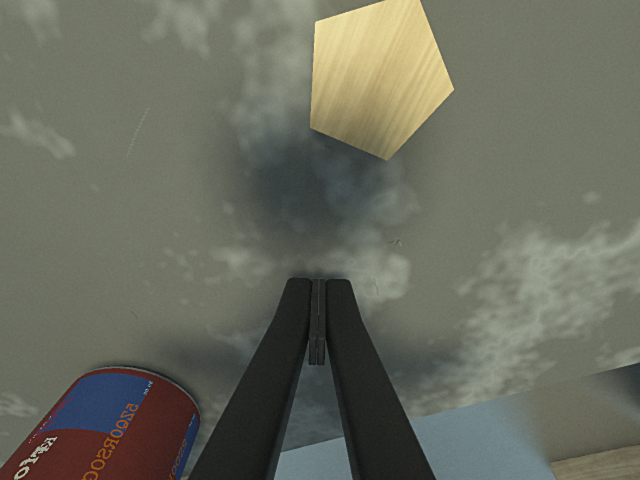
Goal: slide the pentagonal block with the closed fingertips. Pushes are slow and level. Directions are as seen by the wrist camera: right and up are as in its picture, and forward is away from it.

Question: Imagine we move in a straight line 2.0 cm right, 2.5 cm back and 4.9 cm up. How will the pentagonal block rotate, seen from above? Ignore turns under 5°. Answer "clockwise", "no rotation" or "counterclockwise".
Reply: counterclockwise

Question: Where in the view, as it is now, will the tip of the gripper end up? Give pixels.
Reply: (385, 139)

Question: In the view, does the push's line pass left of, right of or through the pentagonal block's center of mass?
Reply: Right of it

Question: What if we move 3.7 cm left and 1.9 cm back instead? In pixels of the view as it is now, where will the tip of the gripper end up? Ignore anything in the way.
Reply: (200, 300)

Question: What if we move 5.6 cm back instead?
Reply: (317, 340)
